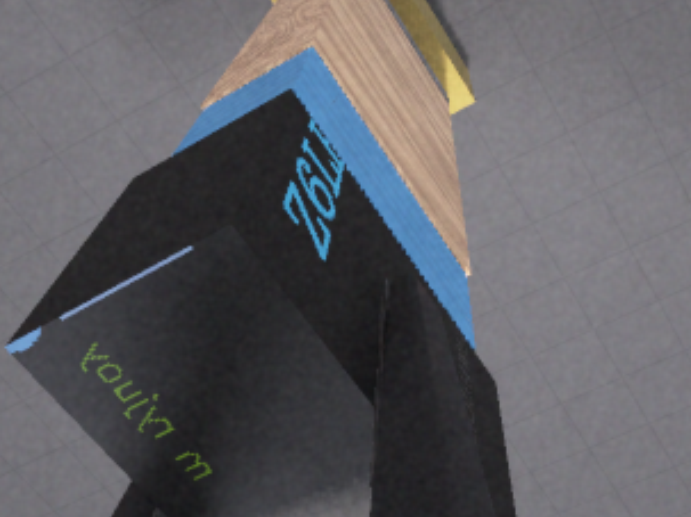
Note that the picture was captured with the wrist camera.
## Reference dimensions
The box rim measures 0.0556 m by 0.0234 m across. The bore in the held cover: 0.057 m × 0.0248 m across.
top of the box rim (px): (329, 261)
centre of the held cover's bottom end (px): (325, 284)
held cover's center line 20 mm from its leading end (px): (307, 383)
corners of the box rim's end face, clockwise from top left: (167, 161), (294, 89), (475, 351), (359, 406)
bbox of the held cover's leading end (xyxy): [134, 87, 495, 447]
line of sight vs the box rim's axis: 35.5°
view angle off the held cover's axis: 37.2°
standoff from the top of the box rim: 6.0 mm
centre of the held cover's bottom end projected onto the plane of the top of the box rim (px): (329, 261)
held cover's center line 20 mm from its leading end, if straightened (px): (307, 383)
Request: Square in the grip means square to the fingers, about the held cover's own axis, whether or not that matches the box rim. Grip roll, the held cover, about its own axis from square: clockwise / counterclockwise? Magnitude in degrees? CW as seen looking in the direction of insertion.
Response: 0.0°
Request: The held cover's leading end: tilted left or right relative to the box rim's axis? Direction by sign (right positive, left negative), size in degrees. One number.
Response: 0.0
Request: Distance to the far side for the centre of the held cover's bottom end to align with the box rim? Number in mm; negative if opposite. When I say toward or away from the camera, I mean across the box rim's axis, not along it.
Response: 0.0
